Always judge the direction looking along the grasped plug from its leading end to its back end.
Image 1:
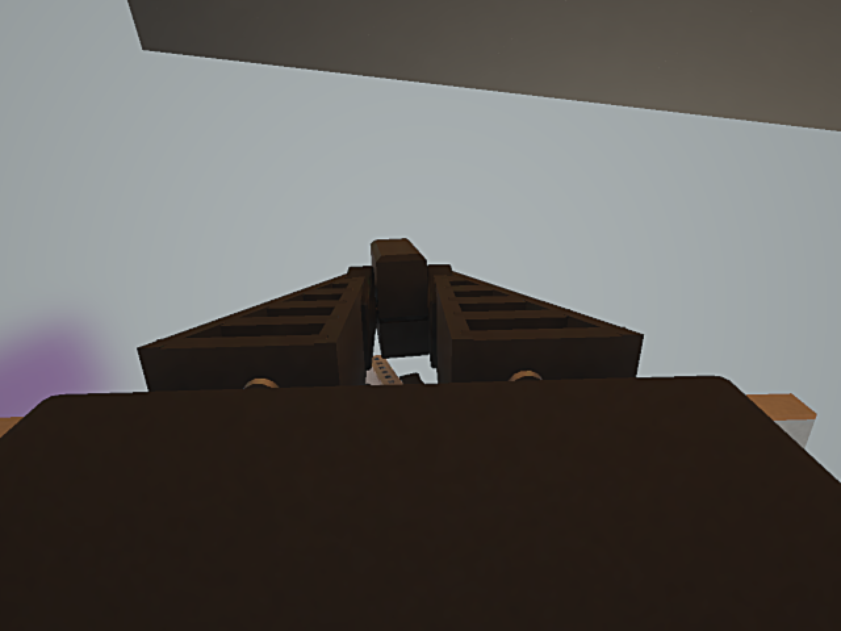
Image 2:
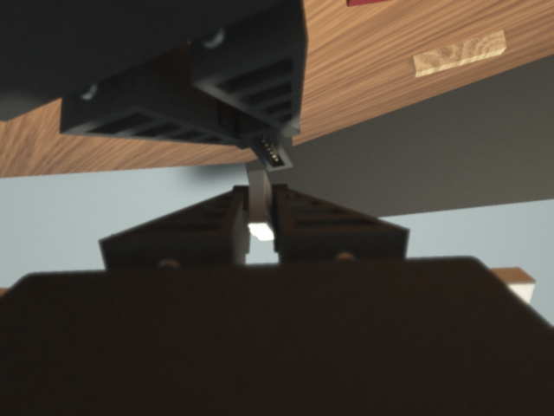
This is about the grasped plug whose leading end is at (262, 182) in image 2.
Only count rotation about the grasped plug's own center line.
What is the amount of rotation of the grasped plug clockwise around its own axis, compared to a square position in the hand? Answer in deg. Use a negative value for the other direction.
8
